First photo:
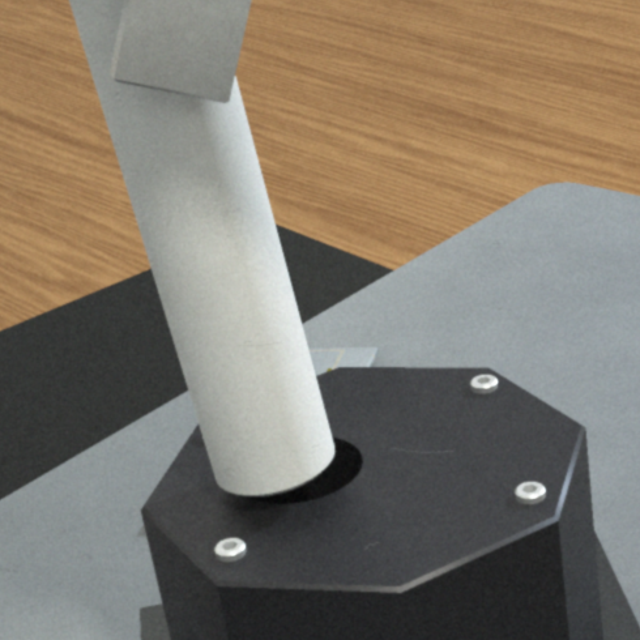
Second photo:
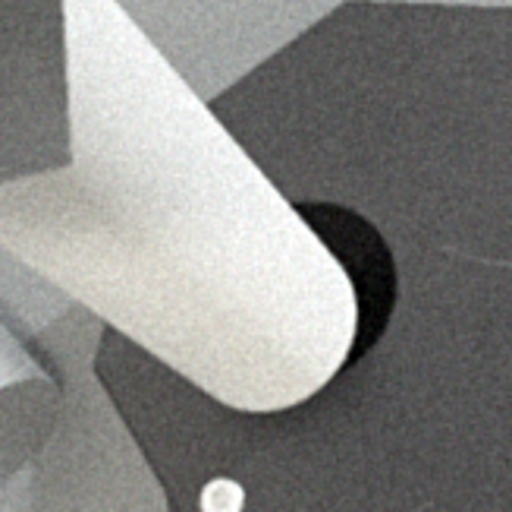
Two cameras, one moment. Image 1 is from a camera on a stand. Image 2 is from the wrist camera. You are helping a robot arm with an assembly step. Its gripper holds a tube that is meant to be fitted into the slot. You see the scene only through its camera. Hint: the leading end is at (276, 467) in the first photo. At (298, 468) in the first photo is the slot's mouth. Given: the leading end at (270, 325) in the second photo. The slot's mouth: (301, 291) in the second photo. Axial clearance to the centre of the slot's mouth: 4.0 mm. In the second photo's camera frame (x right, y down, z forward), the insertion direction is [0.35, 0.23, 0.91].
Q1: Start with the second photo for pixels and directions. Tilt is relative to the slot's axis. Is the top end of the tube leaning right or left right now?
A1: Left
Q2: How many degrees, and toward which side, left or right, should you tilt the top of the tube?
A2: 5 degrees, right
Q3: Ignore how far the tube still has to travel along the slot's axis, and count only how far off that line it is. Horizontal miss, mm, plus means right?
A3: -3.1 mm
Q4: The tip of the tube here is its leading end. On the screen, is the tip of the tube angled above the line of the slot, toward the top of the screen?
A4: No
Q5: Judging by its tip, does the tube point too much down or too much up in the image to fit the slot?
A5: down
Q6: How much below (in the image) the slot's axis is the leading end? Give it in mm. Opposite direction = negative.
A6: 5.5
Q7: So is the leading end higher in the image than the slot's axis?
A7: no
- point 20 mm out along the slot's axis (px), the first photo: (281, 373)
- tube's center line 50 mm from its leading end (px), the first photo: (203, 212)
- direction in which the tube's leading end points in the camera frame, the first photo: [0.18, 0.86, 0.47]
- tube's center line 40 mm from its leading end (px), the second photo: (127, 196)
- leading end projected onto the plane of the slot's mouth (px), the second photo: (278, 335)
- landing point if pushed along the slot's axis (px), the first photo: (279, 486)
